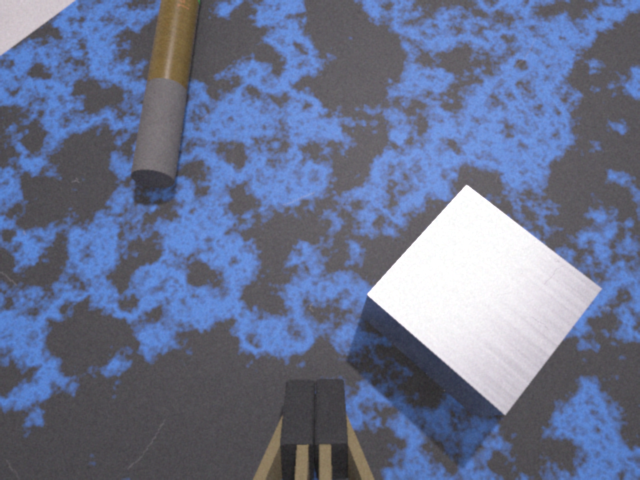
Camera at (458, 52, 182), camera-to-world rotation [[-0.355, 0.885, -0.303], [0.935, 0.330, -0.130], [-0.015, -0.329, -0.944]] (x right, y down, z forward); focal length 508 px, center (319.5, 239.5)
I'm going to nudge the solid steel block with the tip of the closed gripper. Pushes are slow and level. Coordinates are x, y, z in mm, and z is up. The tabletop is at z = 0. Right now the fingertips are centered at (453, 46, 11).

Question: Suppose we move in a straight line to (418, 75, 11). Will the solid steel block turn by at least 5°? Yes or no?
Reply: No
